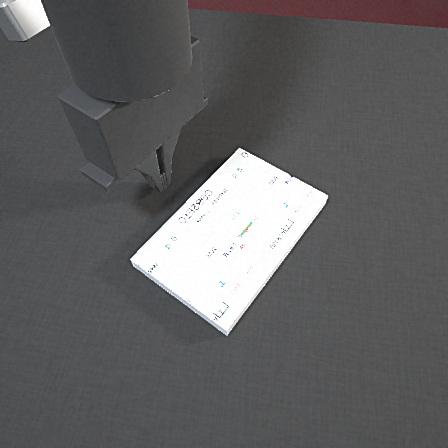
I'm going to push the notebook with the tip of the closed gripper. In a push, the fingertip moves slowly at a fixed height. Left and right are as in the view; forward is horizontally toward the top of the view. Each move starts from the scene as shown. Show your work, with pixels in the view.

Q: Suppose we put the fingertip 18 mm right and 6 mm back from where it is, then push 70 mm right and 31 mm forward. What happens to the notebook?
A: Center of mass: [233, 230]
Path: [182, 191] to [269, 160]
Looking along the push, its line passes 49 mm left of the center of mass.
Pushing on the left turns it clockwise.
Answer: It slides, and turns clockwise by about 15° (seen from above).

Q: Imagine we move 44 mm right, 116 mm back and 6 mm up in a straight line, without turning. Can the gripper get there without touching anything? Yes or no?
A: Path of the gripper's tip: [160, 185] to [214, 328]
Height above the table: 5 mm to 11 mm
After 30 mm, a finger hits the notebook at [172, 216].
Answer: No

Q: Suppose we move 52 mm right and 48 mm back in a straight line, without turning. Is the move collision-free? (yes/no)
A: Path of the gripper's tip: [160, 185] to [226, 237]
Height above the table: 5 mm to 5 mm
After 25 mm, a finger hits the notebook at [181, 207].
Answer: no

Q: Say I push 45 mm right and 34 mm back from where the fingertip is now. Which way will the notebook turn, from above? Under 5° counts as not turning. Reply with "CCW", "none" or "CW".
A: Center of mass: [233, 230]
Path: [160, 185] to [218, 221]
Looking along the push, its line passes 1 mm right of the center of mass.
That leaves almost no lever to turn it.
Answer: none

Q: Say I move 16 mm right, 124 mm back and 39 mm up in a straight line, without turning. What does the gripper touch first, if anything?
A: Path of the gripper's tip: [160, 185] to [158, 323]
Height above the table: 5 mm to 44 mm
Nothing is in the way.
Answer: Nothing
